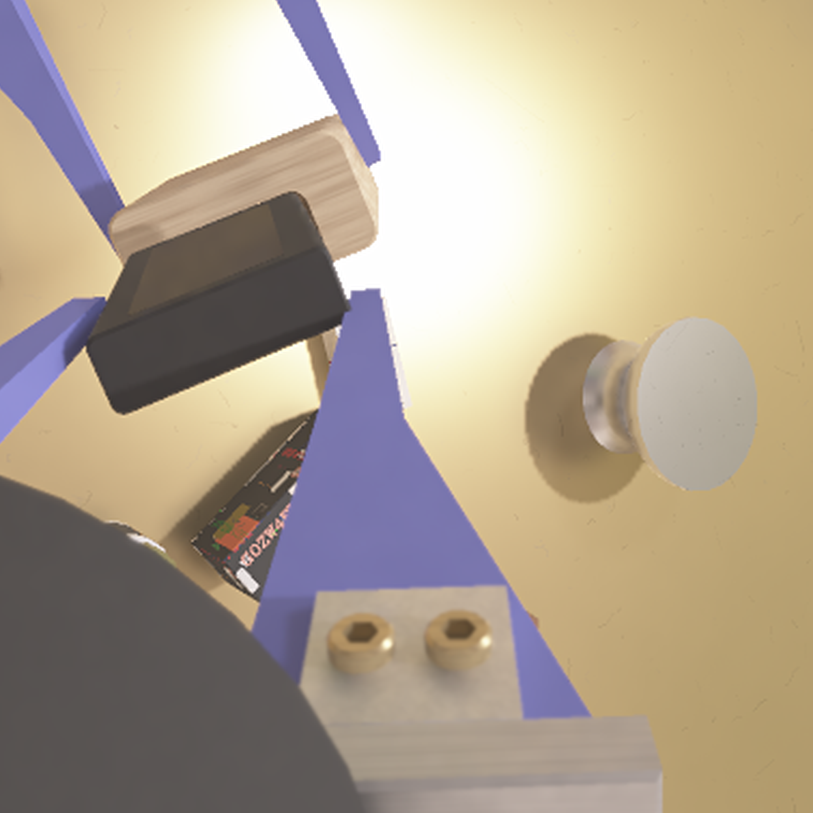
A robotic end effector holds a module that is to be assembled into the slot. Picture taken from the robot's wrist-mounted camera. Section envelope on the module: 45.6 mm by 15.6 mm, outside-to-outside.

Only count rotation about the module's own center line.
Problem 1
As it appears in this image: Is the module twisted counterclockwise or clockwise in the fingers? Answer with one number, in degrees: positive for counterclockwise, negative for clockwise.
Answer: 18
